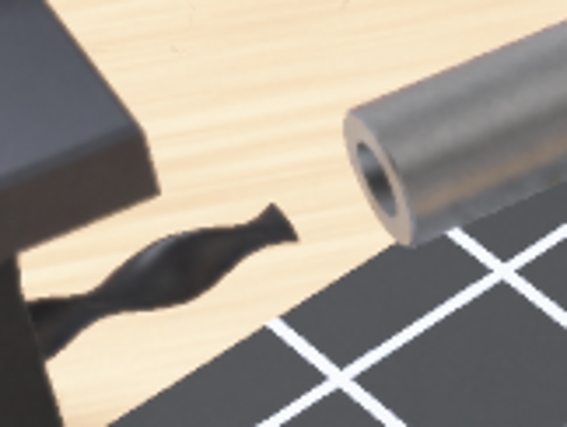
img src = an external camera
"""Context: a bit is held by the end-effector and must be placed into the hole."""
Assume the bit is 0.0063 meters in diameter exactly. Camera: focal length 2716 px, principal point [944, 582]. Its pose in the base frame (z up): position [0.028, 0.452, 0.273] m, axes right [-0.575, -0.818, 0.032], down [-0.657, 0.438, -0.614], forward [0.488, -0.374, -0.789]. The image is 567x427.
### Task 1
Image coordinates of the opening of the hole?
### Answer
[377, 180]
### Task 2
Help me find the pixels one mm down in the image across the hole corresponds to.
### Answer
10.8
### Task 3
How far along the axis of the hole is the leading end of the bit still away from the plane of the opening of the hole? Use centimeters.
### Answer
0.98 cm
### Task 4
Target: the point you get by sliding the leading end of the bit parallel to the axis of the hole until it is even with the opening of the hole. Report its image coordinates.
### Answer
[378, 182]
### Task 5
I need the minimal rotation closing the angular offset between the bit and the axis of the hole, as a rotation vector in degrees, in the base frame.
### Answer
[0, 0, 0]
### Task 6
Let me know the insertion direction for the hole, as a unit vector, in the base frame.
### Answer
[0.00, -1.00, 0.00]
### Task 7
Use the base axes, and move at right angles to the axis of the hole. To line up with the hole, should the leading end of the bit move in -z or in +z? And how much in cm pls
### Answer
0.00 cm
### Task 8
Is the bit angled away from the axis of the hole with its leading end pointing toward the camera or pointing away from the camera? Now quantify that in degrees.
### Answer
0°
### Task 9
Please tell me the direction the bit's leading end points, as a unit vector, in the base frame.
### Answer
[0.00, -1.00, 0.01]
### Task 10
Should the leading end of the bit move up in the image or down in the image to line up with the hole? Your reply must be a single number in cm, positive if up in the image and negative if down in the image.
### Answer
0.02
